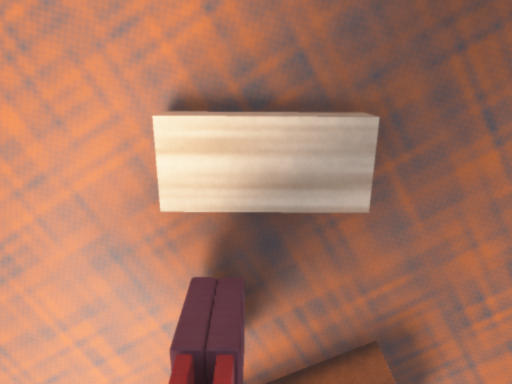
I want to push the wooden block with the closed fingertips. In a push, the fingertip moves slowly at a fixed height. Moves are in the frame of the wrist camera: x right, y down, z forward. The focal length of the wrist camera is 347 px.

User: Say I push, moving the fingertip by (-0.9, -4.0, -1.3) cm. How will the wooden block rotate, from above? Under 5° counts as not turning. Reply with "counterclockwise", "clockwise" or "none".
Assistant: clockwise
